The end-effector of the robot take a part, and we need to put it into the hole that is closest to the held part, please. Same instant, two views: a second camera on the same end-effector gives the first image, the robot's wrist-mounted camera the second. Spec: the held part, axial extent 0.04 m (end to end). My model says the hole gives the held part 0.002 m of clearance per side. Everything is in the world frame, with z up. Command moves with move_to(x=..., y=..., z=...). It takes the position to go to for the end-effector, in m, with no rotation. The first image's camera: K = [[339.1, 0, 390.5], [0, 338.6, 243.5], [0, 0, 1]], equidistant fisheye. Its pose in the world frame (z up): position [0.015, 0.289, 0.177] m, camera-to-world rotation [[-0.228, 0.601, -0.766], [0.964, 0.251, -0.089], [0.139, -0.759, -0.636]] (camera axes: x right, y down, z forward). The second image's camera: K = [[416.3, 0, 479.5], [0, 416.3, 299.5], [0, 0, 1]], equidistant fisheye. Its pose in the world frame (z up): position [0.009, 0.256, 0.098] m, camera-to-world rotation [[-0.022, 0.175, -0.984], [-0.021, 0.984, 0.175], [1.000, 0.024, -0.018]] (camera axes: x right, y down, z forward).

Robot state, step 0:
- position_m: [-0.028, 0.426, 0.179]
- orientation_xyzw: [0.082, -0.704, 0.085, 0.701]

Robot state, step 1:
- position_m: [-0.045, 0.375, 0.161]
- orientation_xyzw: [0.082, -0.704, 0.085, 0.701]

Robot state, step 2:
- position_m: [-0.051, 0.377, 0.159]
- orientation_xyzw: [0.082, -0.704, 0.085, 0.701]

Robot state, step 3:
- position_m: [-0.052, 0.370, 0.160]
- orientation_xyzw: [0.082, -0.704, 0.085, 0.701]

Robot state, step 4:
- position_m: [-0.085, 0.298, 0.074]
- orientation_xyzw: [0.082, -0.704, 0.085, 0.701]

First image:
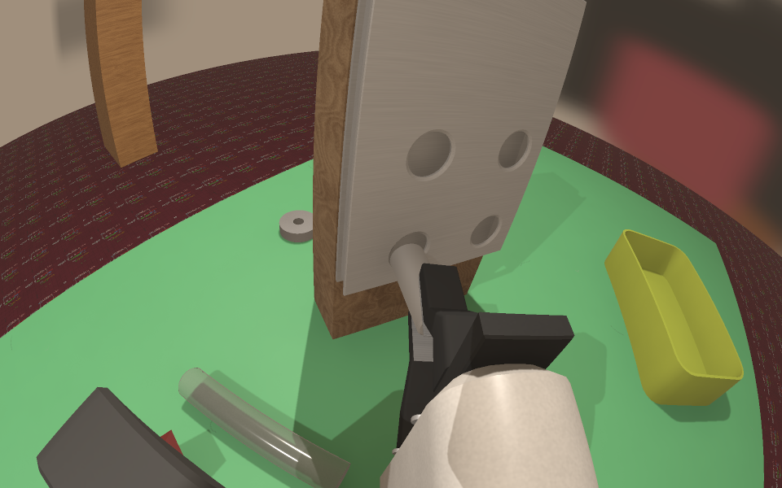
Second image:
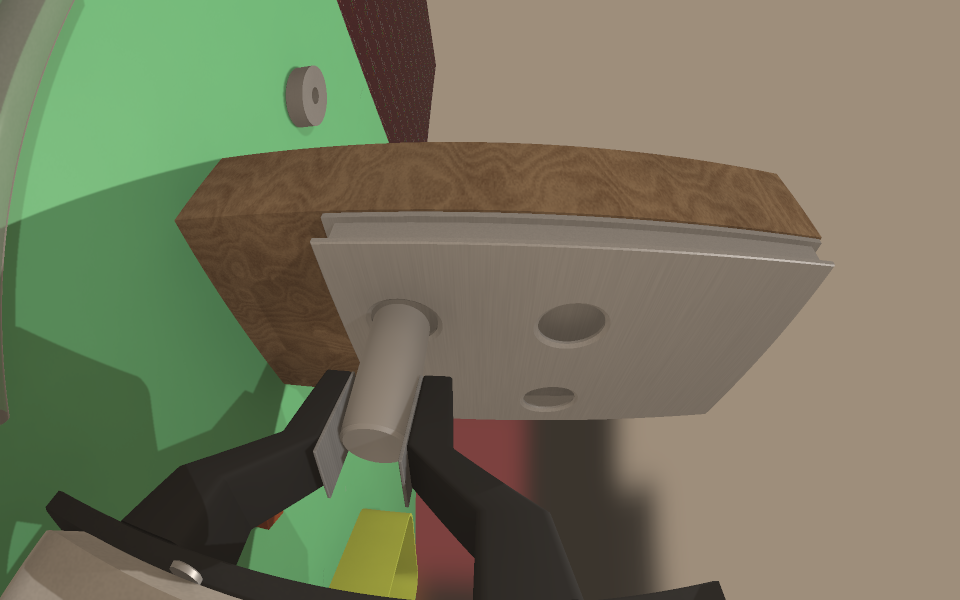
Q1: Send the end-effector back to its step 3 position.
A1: move_to(x=-0.052, y=0.370, z=0.160)

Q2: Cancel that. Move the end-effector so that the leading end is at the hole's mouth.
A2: move_to(x=-0.090, y=0.299, z=0.074)

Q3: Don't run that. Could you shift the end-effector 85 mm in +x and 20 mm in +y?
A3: move_to(x=0.000, y=0.318, z=0.074)
